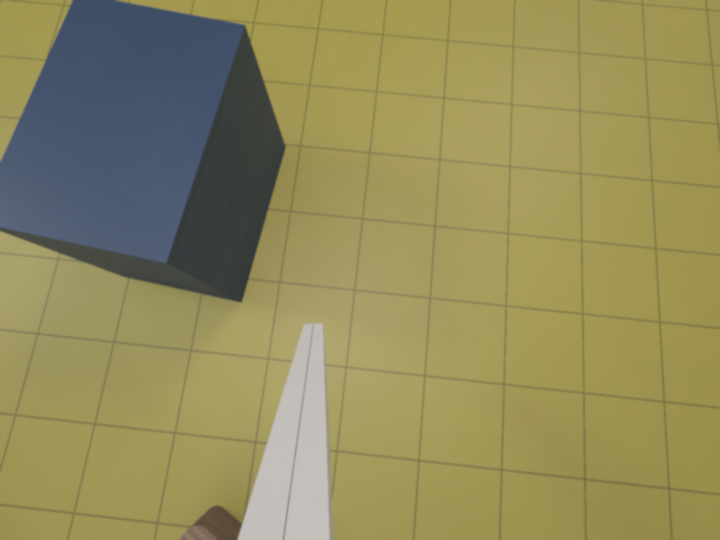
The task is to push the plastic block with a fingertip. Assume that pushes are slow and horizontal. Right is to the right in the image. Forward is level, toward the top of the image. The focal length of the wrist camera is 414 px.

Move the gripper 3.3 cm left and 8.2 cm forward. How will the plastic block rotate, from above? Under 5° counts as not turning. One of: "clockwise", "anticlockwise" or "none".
anticlockwise

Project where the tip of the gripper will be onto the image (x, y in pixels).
(224, 95)

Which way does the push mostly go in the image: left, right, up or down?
up

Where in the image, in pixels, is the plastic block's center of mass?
(172, 173)

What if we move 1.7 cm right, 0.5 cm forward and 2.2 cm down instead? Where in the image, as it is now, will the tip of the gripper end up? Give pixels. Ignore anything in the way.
(371, 325)

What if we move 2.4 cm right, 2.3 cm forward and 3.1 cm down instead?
(388, 281)

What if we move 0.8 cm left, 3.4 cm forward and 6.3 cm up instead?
(235, 110)

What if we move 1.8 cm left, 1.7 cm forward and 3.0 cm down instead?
(278, 294)
